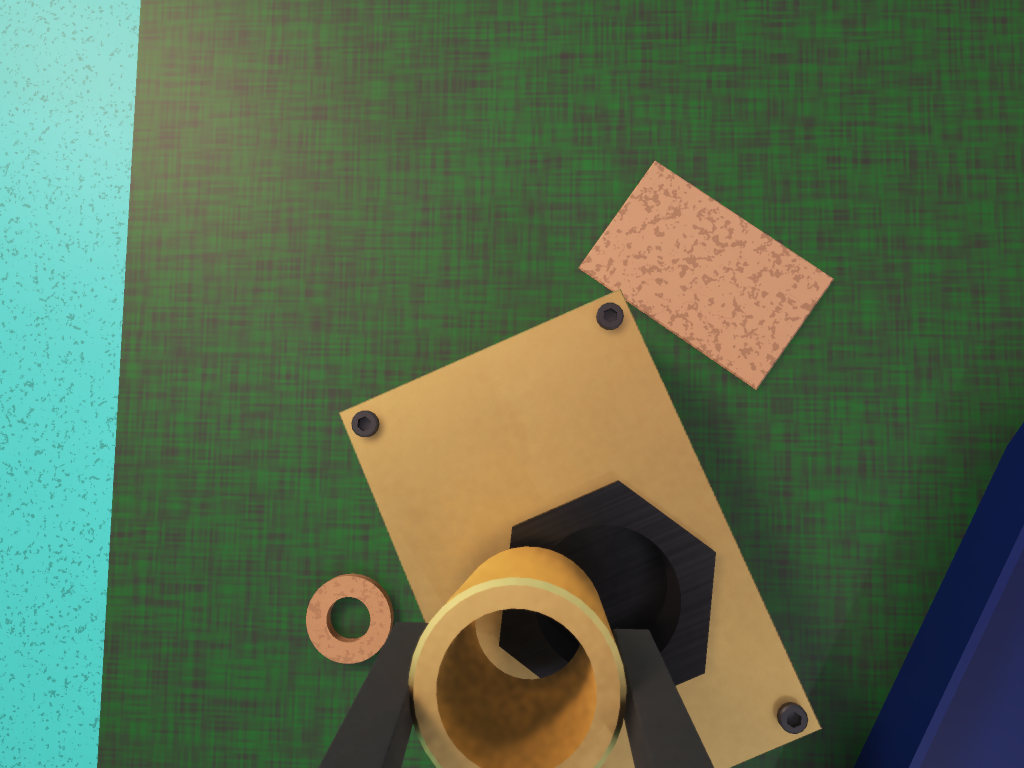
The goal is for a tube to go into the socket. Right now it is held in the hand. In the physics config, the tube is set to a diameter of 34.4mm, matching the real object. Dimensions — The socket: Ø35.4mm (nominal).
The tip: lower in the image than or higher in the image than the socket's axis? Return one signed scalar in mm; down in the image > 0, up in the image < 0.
3.6
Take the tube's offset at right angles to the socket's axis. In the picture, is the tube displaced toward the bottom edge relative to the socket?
Yes
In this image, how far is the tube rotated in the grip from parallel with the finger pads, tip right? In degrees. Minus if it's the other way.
2.5
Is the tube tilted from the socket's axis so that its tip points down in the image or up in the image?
down
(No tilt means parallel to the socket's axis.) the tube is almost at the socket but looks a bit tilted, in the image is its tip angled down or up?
its tip is angled down.
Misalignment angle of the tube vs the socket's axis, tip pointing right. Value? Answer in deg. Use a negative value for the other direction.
0.5
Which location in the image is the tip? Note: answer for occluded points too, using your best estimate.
x=529, y=622
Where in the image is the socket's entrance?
x=607, y=599
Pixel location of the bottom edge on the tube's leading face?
x=529, y=700
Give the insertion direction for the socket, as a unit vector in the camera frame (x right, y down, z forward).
[0.05, 0.07, 1.00]
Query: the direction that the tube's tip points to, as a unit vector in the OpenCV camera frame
[0.06, 0.13, 0.99]
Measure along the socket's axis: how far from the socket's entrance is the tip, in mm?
Unclear from nearly end-on: probably 1 to 20 mm. A look from the side would settle it.
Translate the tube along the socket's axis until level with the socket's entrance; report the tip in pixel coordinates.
x=530, y=613
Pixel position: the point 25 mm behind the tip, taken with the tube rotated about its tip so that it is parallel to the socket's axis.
x=525, y=655
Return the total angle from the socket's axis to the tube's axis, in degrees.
3.3
